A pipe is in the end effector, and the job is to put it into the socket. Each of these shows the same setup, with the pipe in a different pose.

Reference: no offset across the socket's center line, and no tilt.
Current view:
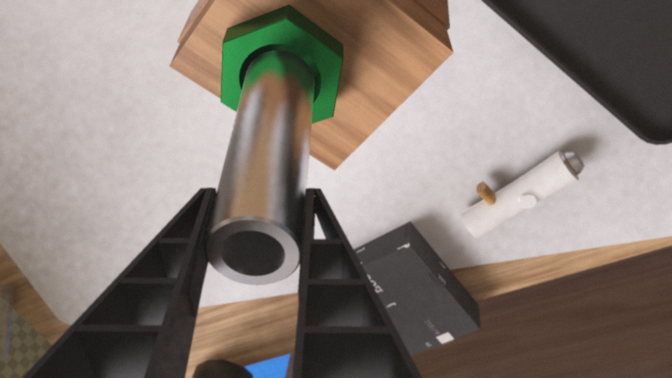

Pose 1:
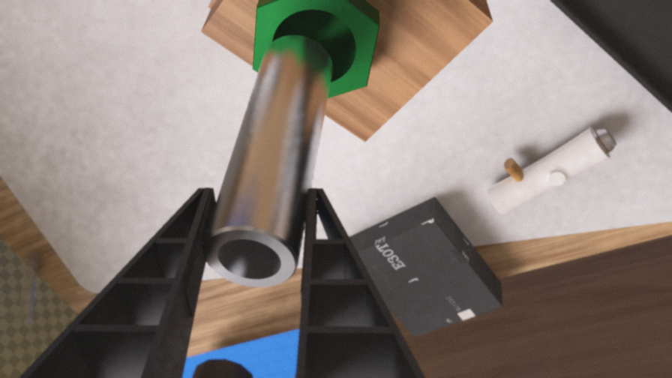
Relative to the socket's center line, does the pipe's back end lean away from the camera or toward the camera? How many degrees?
4.2° away
